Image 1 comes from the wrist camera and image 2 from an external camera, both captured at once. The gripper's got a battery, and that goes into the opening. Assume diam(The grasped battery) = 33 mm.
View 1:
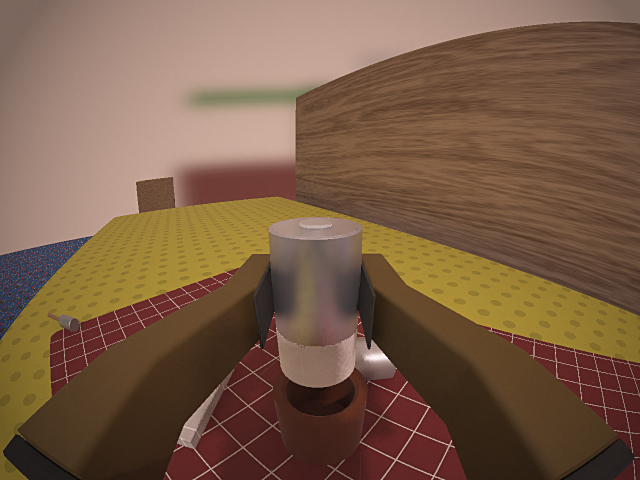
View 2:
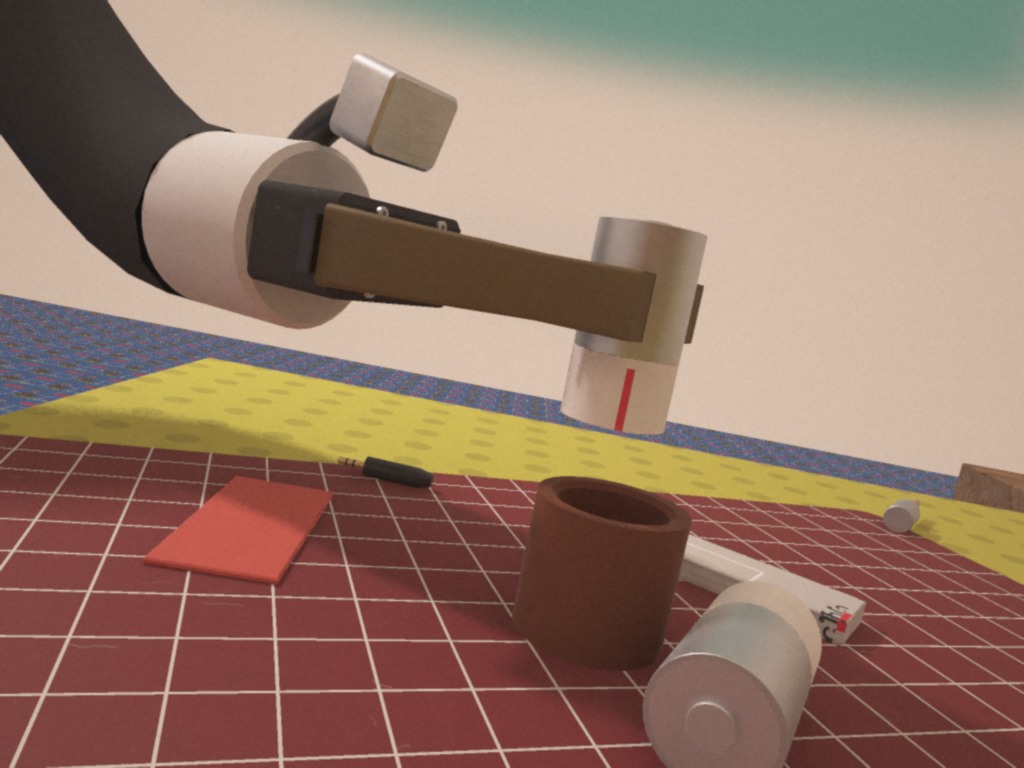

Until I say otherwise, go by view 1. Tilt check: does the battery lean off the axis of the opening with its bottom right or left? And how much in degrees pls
0 degrees
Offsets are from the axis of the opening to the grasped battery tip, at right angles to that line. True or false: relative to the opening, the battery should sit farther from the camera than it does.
True
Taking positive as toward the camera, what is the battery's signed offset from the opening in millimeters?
+6.8 mm
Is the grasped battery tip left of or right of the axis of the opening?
Left
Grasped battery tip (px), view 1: (317, 361)
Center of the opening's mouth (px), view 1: (320, 387)
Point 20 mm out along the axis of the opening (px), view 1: (319, 359)
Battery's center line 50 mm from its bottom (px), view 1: (315, 255)
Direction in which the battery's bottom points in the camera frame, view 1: [-0.01, 0.96, 0.29]
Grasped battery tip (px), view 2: (611, 420)
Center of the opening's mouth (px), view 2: (614, 501)
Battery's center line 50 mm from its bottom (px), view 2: (645, 262)
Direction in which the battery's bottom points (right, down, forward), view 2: [-0.19, 0.97, 0.15]
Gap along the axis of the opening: 24.3 mm
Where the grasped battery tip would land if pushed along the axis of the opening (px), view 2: (595, 494)
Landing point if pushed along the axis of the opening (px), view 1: (318, 396)
